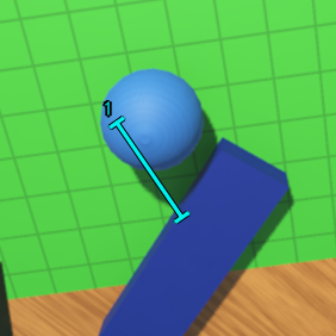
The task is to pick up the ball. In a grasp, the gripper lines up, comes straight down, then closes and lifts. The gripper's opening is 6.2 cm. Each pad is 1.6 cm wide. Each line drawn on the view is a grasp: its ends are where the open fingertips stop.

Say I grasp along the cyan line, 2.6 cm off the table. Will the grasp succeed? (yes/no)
no
